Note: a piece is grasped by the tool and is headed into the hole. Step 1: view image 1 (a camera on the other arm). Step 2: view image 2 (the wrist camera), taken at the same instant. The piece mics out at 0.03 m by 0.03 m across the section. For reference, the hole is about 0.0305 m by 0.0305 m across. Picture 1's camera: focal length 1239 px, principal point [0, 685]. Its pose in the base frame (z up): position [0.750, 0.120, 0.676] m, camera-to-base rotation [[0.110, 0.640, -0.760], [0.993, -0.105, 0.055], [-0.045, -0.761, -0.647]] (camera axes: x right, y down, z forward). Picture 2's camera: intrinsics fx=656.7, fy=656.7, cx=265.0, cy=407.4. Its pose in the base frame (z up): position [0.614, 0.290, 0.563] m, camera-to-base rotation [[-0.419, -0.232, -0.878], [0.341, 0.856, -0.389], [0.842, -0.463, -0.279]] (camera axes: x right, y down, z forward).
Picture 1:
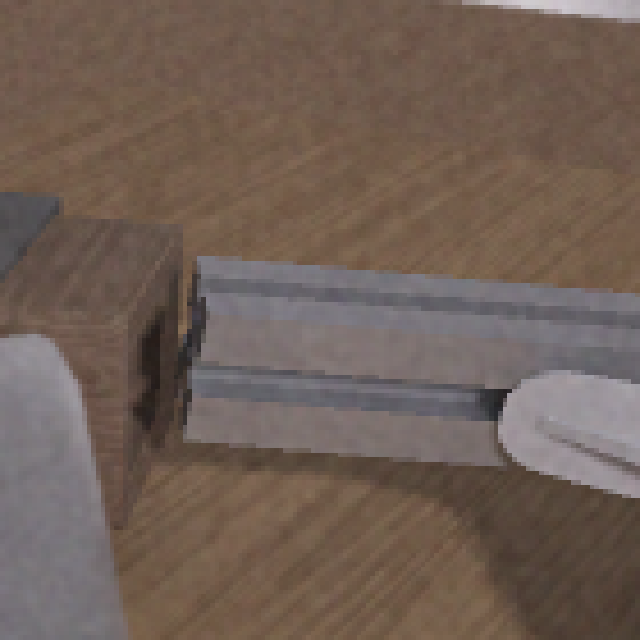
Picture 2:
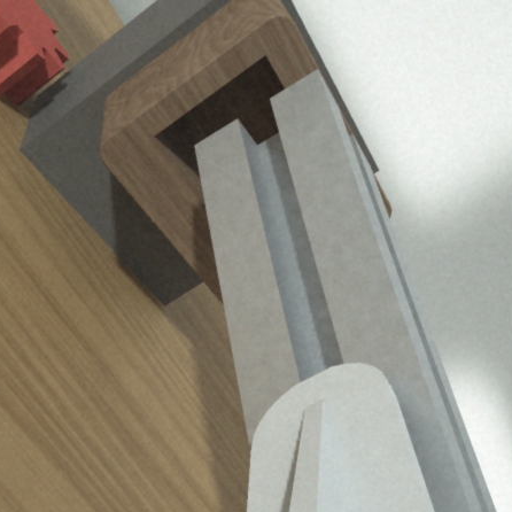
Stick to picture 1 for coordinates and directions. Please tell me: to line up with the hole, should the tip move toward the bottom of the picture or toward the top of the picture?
Down

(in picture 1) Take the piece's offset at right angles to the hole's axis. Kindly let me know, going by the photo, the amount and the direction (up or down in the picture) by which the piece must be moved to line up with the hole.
Down, 8.5 mm

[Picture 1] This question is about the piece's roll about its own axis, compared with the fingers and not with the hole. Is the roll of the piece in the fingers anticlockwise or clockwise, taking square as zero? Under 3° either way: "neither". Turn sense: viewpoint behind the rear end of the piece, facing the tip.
neither

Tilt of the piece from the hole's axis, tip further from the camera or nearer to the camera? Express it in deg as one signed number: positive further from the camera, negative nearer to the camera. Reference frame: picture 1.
-17

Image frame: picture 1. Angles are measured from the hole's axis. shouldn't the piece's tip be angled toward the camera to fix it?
no

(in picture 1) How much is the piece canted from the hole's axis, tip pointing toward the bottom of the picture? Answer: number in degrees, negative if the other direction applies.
1

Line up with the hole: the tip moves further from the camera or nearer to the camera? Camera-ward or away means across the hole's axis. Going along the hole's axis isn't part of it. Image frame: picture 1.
Further
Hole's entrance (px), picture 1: [145, 382]
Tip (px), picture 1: [189, 347]
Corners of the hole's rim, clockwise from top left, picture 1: [162, 291], [157, 411], [128, 473], [131, 348]
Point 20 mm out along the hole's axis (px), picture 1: [232, 391]
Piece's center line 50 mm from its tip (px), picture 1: [410, 366]
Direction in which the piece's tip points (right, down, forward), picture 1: [-1.00, -0.08, -0.02]
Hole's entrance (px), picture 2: [245, 152]
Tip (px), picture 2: [286, 156]
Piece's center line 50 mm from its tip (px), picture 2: [336, 334]
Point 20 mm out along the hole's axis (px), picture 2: [255, 189]
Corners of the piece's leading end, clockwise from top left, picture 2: [194, 145], [317, 69], [370, 165], [261, 225]
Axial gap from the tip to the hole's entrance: 9.3 mm
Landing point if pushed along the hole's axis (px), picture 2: [280, 140]
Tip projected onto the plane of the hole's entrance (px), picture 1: [149, 343]
